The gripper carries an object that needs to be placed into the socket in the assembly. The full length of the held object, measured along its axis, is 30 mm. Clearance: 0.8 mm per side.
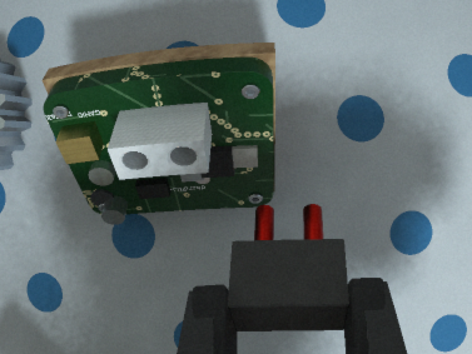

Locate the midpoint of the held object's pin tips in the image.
[288, 210]
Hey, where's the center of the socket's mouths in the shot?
[158, 160]
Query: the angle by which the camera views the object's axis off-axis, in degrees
51°
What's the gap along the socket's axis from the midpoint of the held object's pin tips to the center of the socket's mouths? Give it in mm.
5.3 mm
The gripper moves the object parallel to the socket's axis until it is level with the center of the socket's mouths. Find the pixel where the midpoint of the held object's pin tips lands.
[287, 194]
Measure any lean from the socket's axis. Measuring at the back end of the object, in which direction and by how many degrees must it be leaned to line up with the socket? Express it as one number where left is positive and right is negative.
-3°
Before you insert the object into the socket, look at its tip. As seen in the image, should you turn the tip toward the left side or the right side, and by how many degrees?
The left side, 3 degrees
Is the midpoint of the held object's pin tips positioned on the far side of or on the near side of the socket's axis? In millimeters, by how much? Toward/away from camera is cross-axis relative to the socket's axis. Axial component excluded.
Far side, 10.8 mm
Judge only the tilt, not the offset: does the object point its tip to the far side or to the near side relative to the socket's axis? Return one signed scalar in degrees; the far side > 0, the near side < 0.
0
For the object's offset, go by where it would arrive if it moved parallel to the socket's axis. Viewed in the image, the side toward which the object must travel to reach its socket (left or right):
Left
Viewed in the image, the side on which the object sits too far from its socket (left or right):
Right
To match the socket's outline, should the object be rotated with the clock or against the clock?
with
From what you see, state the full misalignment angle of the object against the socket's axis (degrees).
3°
